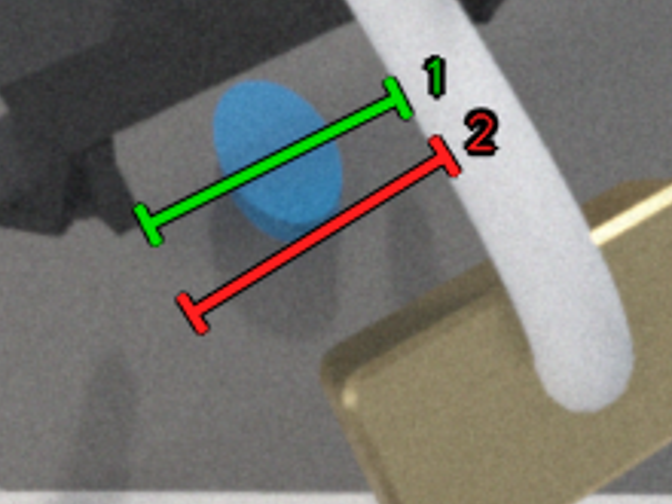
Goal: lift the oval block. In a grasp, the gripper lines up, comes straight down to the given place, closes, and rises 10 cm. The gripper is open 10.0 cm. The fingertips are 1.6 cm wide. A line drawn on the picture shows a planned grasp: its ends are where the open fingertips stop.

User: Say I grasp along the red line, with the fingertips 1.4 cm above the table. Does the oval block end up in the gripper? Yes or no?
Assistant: No
